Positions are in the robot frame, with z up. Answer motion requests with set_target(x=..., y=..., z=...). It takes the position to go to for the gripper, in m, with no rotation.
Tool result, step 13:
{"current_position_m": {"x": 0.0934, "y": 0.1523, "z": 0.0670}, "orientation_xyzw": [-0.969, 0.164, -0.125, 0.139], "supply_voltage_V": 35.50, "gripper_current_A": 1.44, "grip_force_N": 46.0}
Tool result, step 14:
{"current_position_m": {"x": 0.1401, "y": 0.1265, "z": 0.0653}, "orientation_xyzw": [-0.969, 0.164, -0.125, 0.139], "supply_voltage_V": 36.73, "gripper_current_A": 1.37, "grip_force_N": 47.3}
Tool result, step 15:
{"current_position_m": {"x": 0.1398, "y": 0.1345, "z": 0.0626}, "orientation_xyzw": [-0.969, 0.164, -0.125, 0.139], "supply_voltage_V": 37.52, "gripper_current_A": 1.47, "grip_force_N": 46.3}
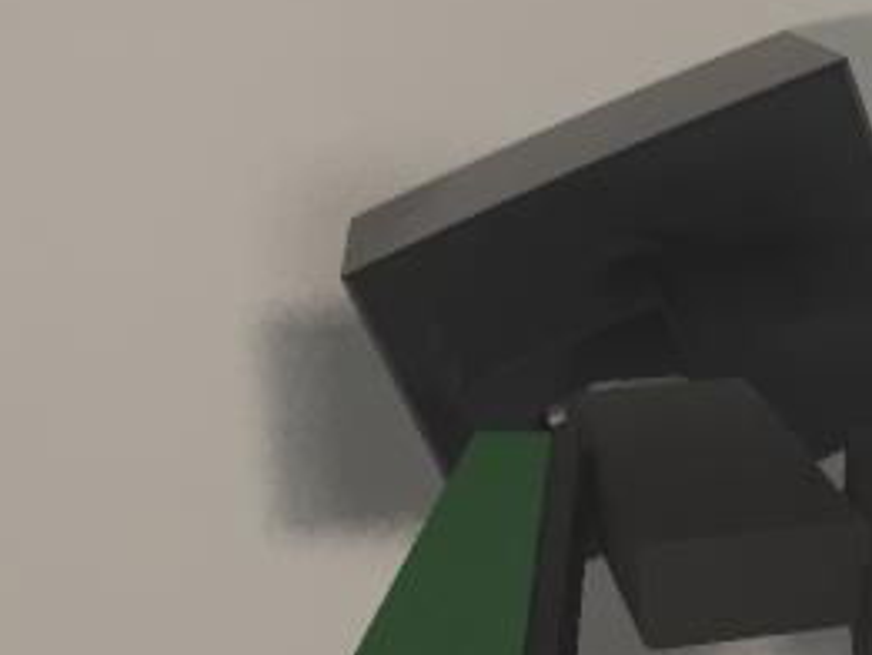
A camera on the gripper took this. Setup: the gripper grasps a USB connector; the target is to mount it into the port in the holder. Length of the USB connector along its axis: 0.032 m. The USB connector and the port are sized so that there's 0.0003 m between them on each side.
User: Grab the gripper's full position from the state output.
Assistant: {"x": 0.1398, "y": 0.1345, "z": 0.0626}
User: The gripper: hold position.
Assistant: set_target(x=0.1398, y=0.1345, z=0.0626)
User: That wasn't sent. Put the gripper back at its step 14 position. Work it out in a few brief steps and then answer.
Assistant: Now at {"x": 0.1398, "y": 0.1345, "z": 0.0626}
Move by {"x": 0.0003, "y": -0.0080, "z": 0.0027}
x: 0.1398 + 0.0003 = 0.1401
y: 0.1345 - 0.0080 = 0.1265
z: 0.0626 + 0.0027 = 0.0653
Final answer: set_target(x=0.1401, y=0.1265, z=0.0653)
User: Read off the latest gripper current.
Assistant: 1.47 A
